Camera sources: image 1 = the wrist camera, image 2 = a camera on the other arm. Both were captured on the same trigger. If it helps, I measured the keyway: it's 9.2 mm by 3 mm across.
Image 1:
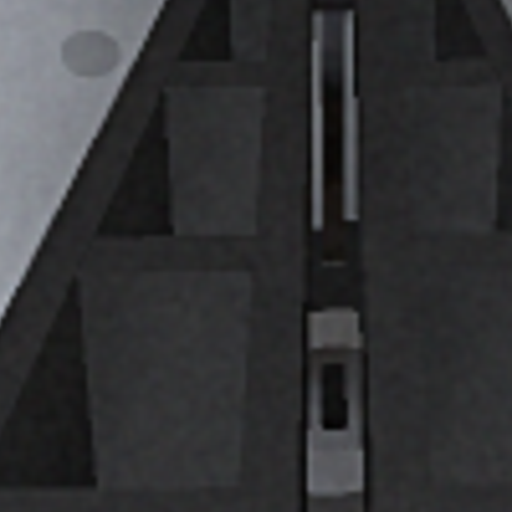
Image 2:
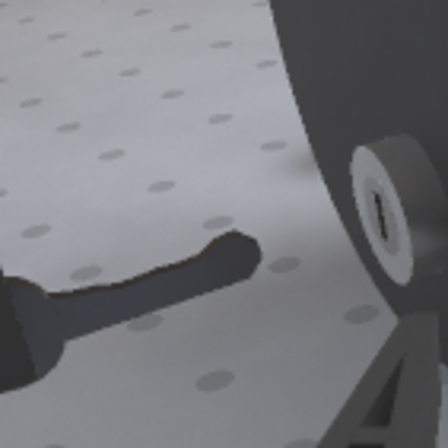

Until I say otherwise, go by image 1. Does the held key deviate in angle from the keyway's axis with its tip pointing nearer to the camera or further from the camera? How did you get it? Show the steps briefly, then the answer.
If it were straight, the held key would be seen about 45° from end-on
It's seen about 48° from end-on
Its tail end leans 48 - 45 = 3° further from the camera, so its tip points nearer to the camera
Answer: Nearer
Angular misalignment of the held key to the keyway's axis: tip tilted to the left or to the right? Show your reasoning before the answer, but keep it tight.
Tip at [334, 256]
30 mm back along its center line: [333, 23]
If it were straight, that would be at [319, 31]
The difference has a component of 14.5 px to the right
At about 10.08 px/mm, that's 14.5 / 10.08 = 1.4 mm
Its tail end leans asin(1.4 / 30) = 3° that way, so its tip points to the left
Answer: Left
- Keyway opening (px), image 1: [333, 396]
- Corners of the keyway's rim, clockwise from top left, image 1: [318, 365], [344, 363], [348, 428], [321, 430]
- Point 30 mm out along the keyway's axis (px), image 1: [319, 196]
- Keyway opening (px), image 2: [381, 216]
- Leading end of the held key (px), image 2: [259, 248]
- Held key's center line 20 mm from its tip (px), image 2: [143, 287]
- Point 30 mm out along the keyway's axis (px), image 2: [216, 268]
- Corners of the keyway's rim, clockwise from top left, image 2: [373, 189], [380, 195], [388, 242], [381, 236]
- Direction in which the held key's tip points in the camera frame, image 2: [0.88, -0.33, 0.34]
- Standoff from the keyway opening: 22.0 mm
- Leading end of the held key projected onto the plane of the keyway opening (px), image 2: [377, 210]
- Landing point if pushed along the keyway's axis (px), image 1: [343, 400]
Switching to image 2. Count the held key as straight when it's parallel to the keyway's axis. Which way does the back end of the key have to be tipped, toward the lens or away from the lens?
Toward the lens
